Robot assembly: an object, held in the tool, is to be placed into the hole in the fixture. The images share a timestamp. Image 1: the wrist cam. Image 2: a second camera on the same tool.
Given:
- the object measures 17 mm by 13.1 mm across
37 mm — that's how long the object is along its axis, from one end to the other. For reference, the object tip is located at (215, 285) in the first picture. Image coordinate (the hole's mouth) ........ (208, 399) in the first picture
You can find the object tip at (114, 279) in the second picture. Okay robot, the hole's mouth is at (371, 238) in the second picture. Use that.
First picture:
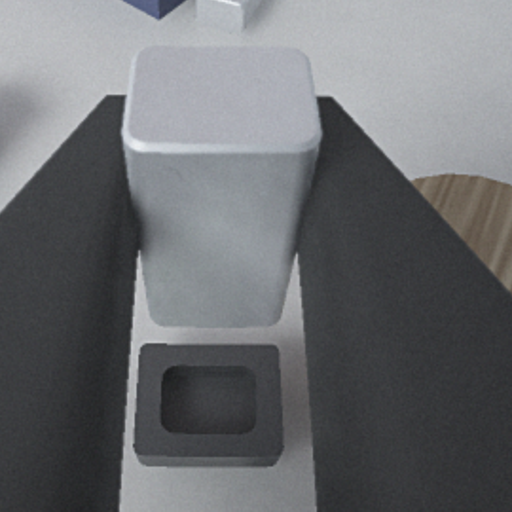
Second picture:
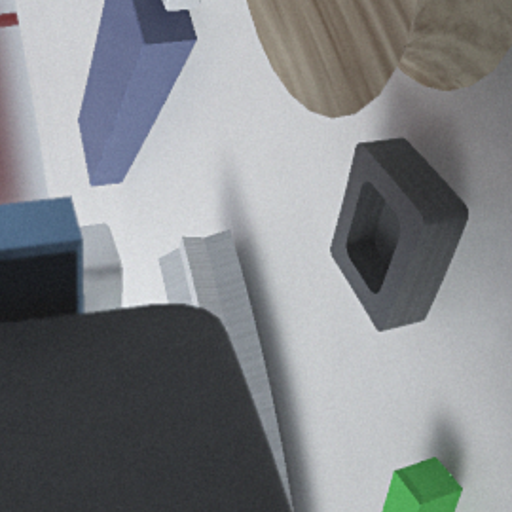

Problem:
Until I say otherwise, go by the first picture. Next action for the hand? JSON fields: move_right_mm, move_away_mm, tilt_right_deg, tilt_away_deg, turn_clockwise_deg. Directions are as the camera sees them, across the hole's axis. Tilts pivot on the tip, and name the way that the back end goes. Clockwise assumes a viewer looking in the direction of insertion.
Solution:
{"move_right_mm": -0.4, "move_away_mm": -0.1, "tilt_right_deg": 0, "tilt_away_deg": 0, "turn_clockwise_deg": 0}
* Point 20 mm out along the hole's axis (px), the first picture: (209, 366)
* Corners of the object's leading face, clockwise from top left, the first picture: (157, 245), (273, 246), (278, 324), (152, 324)
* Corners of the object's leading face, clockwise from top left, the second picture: (107, 221), (123, 268), (120, 335), (106, 287)
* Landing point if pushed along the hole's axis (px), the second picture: (371, 236)
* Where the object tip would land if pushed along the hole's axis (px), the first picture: (210, 399)
